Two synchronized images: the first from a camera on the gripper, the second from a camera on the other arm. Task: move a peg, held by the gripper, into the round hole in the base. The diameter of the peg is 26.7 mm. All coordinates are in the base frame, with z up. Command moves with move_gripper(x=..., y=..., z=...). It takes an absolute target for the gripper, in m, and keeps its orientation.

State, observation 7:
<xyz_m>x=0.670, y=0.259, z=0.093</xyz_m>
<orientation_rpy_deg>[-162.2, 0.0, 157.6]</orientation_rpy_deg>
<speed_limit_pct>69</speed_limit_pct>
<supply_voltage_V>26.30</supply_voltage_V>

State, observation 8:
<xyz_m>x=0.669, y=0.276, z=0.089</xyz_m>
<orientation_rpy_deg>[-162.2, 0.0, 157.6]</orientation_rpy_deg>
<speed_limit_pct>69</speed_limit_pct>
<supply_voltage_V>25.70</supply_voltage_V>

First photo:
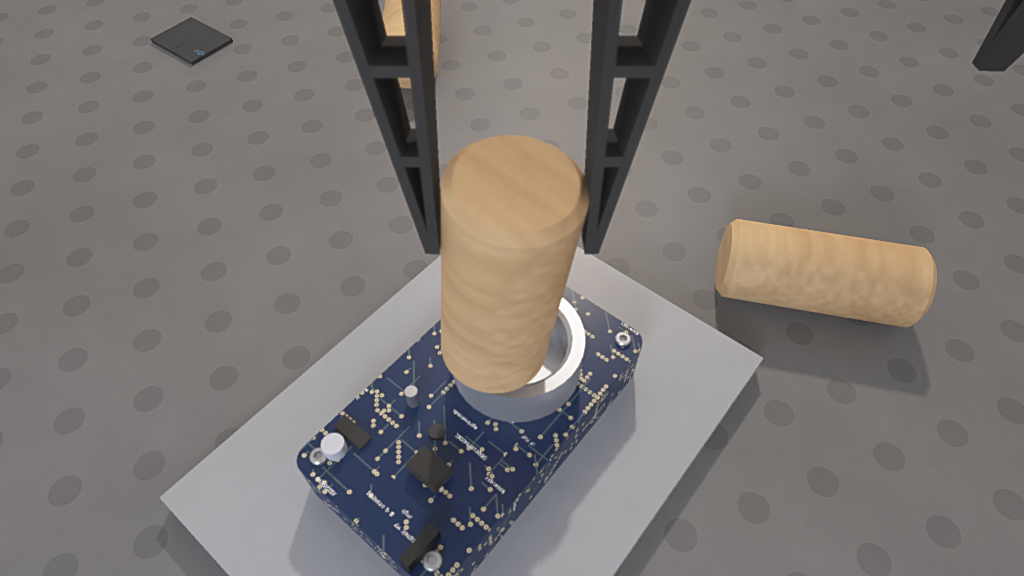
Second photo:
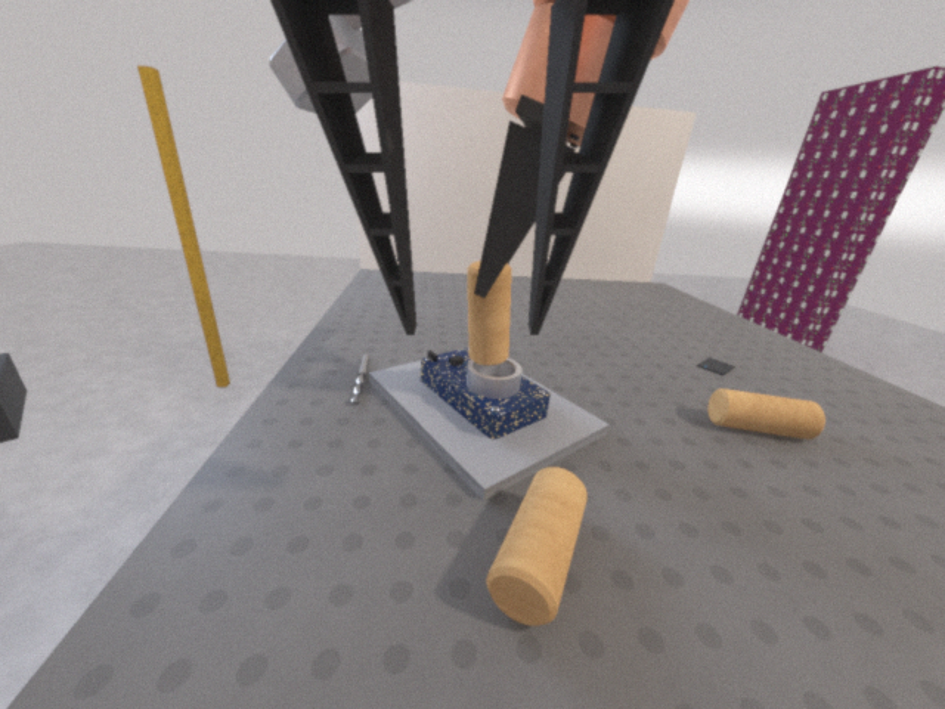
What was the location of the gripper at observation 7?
x=0.670, y=0.259, z=0.093

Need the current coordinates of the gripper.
x=0.669, y=0.276, z=0.089
